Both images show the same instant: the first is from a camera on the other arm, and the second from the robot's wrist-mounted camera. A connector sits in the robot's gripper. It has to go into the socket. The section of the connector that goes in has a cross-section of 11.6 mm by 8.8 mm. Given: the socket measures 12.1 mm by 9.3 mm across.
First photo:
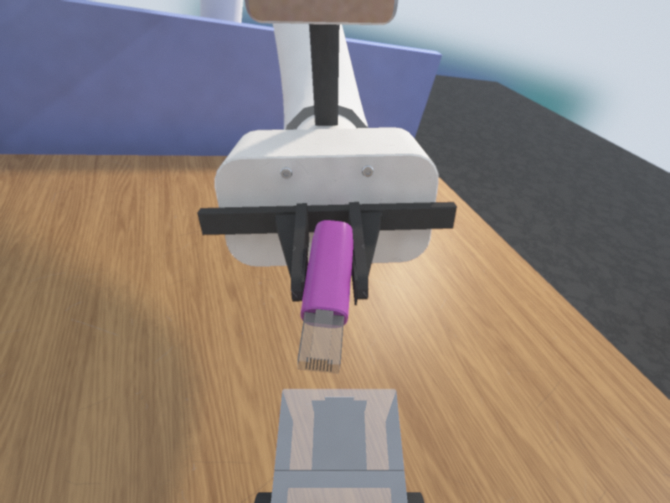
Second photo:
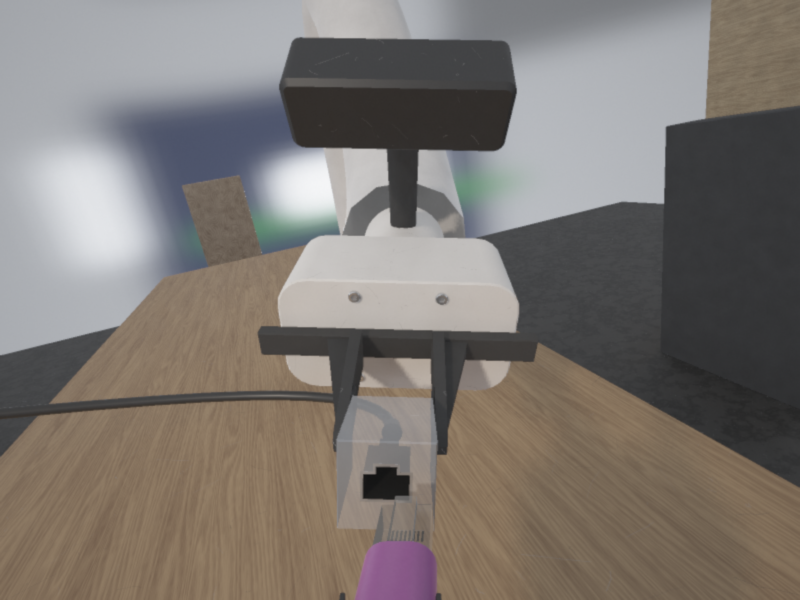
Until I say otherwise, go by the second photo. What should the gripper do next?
Swing the connector's back end 4.2° right, pivoting on its tip. Roll it 4.5° clockwise, as seen from its back end. Move the connector 6 mm left and 1 mm to the near side. Then slide it straight in.
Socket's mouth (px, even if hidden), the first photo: [339, 406]
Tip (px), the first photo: [318, 367]
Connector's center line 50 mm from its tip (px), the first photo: [333, 233]
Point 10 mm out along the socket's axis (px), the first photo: [339, 367]
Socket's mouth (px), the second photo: [386, 487]
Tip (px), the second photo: [407, 516]
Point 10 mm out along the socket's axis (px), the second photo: [383, 512]
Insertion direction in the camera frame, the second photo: [0.02, -0.16, 0.99]
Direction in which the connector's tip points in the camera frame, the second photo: [0.09, -0.16, 0.98]
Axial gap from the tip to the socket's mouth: 10 mm
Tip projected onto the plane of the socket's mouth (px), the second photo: [408, 490]
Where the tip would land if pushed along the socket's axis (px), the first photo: [317, 406]

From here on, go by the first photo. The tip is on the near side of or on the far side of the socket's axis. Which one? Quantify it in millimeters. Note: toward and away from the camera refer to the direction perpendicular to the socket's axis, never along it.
Far side, 1 mm

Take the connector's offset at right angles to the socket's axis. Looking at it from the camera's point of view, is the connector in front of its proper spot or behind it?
behind

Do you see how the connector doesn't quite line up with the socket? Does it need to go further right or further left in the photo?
It needs to go further right.
